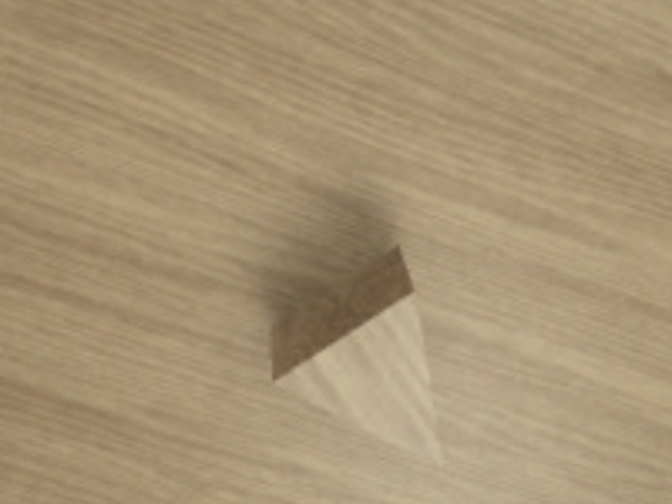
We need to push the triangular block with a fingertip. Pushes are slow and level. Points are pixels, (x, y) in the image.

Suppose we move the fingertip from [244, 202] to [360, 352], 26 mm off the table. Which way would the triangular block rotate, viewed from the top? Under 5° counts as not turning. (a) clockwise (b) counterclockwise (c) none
c
